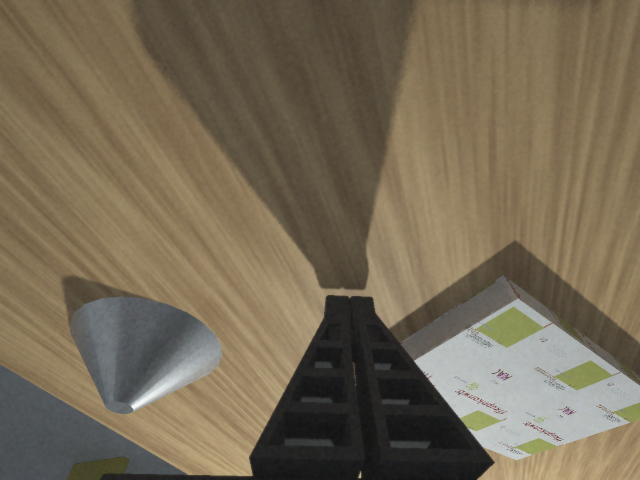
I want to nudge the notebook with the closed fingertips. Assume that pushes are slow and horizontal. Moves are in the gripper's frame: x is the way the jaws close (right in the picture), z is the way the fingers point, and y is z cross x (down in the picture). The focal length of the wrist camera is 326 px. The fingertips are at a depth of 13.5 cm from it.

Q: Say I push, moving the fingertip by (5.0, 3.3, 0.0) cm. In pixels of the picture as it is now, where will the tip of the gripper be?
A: (443, 354)

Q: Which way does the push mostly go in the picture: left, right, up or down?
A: right

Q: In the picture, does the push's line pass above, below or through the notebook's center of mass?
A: Through it

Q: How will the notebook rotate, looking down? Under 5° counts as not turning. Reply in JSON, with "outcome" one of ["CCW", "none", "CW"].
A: {"outcome": "none"}
